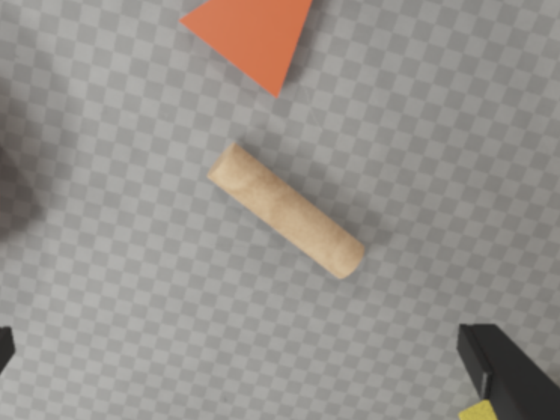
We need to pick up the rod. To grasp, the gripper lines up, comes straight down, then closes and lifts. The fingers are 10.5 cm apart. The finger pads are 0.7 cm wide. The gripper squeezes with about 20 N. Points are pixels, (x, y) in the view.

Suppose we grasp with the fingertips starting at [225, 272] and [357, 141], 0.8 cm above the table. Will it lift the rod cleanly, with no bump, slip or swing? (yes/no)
yes
